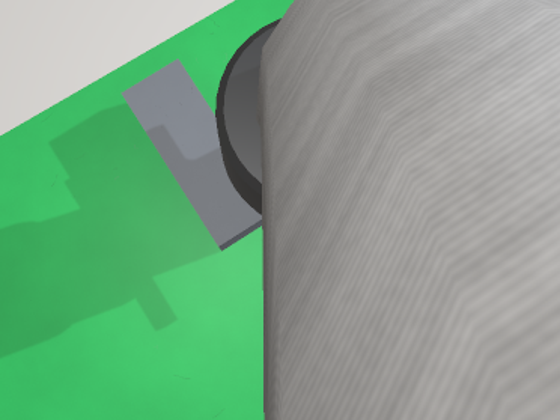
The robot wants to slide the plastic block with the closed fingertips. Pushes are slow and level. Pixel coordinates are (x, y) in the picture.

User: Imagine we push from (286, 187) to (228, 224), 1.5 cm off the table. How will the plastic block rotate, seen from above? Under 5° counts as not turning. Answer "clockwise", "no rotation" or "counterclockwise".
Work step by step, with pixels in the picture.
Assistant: In the picture, it goes mostly left.
The center of mass is at (201, 159).
The push's line passes below the center of mass.
Pushing left, below the center of mass, turns it clockwise.
Answer: clockwise
